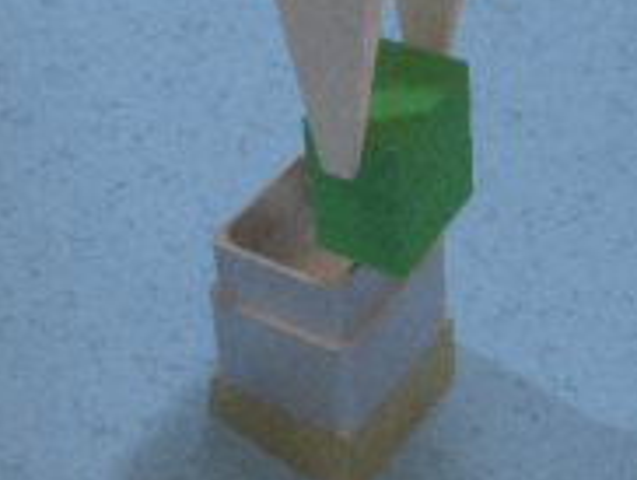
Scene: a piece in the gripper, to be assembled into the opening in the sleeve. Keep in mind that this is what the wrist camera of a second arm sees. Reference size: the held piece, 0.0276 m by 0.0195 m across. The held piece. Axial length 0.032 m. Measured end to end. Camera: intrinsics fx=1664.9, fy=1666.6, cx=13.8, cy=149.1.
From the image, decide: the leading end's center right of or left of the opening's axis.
Right
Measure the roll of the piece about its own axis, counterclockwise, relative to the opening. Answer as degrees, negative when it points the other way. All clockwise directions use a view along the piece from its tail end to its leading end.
1
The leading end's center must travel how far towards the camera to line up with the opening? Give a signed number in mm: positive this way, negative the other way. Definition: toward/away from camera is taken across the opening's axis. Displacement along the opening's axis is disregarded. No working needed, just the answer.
-8.7
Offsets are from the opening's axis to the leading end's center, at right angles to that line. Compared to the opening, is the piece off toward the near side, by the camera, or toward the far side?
Toward the near side, 8.7 mm.
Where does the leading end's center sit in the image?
(395, 219)
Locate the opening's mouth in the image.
(322, 210)
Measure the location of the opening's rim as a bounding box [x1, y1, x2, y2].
[217, 142, 427, 285]
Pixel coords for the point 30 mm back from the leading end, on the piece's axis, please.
(386, 98)
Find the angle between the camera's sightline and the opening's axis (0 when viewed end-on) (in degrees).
49°
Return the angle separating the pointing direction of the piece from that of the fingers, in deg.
4°
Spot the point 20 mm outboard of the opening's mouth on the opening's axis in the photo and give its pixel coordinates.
(317, 131)
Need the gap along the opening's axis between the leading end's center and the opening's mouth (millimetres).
4.5 mm
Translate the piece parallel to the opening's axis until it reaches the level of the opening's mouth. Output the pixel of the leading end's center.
(395, 236)
